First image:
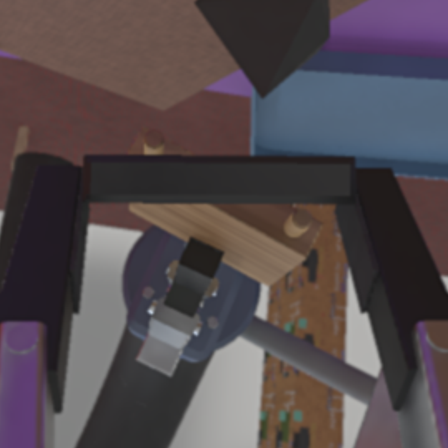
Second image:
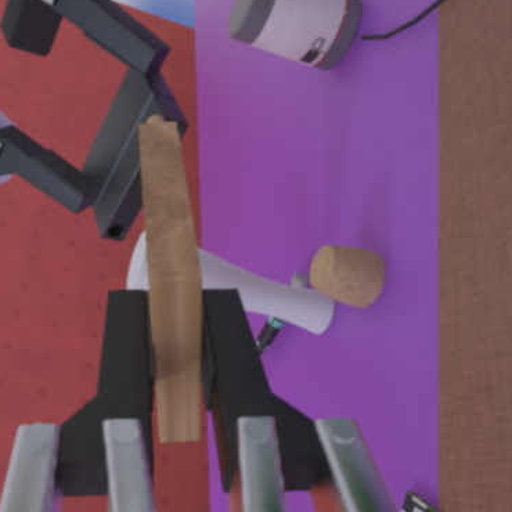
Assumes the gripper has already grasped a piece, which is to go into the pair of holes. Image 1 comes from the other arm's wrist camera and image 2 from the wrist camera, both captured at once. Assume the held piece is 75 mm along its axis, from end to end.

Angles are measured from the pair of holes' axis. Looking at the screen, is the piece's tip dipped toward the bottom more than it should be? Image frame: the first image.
No

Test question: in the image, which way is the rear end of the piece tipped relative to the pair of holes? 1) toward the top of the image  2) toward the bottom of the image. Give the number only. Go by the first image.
2

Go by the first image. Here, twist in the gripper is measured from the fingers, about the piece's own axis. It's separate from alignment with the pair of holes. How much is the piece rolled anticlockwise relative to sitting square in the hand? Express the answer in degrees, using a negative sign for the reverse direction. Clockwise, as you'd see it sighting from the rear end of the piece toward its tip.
+4

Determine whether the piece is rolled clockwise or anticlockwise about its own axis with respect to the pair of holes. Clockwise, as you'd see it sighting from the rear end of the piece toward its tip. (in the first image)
anticlockwise

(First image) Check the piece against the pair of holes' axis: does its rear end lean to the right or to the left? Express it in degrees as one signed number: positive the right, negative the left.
0
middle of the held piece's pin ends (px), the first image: [227, 177]
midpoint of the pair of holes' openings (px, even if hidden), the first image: [205, 184]
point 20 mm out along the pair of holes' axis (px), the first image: [199, 186]
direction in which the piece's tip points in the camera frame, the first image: [0.04, -0.32, -0.95]
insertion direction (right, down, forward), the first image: [0.04, -0.10, -0.99]
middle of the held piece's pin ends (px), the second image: [158, 181]
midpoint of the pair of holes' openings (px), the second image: [142, 185]
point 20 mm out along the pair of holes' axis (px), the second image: [158, 226]
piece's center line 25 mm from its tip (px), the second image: [163, 230]
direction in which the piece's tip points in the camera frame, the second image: [-0.03, -0.64, 0.77]
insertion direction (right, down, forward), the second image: [-0.24, -0.69, 0.68]
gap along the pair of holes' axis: 4.7 mm
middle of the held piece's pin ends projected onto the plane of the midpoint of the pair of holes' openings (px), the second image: [155, 172]
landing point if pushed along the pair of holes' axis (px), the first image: [229, 177]
